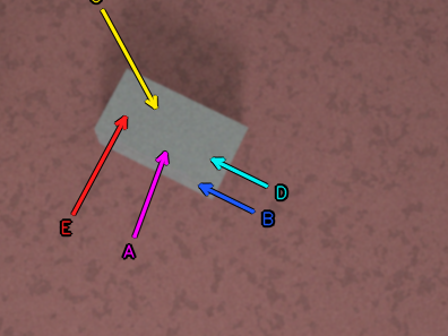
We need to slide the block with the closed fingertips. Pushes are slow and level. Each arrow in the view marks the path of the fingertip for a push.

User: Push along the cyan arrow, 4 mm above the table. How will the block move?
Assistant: It slides along with almost no turn.
